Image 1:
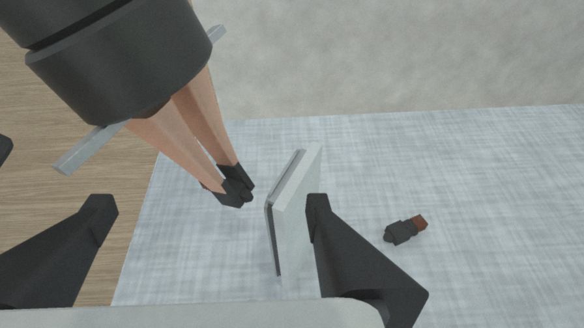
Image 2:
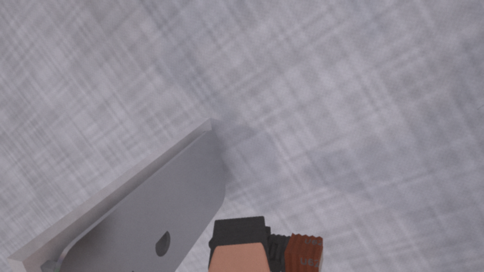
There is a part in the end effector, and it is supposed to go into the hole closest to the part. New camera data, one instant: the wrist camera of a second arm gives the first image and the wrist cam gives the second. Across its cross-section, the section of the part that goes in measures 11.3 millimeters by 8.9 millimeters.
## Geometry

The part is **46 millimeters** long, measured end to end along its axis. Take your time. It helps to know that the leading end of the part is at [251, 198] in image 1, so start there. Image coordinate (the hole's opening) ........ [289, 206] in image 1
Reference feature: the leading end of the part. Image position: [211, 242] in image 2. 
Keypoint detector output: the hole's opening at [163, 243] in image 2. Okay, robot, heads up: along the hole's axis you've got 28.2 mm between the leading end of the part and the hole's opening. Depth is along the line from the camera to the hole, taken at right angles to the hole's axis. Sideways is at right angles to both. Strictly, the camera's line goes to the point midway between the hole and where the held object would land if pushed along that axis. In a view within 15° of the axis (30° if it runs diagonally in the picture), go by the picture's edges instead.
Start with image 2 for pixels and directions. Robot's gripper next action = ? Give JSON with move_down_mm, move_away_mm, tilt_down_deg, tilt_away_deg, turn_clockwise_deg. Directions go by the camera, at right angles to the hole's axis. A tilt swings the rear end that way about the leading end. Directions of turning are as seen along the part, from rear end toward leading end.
{"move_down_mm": 3.7, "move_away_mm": 8.0, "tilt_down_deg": 0, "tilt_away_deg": 0, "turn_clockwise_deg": -6}
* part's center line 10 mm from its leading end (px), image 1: [240, 194]
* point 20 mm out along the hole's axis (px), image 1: [266, 197]
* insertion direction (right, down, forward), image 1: [0.90, 0.32, -0.30]
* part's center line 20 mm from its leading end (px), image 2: [255, 248]
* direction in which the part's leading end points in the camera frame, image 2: [-0.93, -0.02, 0.36]
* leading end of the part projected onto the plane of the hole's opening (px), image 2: [155, 233]
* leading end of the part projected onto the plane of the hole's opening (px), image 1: [284, 212]
